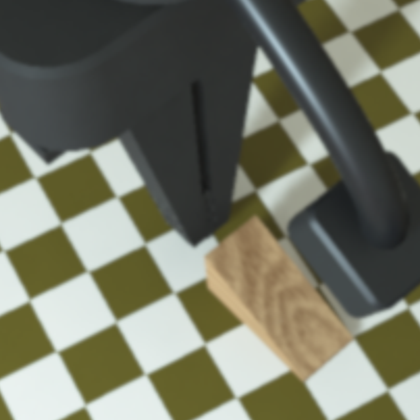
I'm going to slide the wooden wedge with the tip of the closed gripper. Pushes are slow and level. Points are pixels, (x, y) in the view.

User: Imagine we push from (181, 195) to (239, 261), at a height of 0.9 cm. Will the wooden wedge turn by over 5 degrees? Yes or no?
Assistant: No
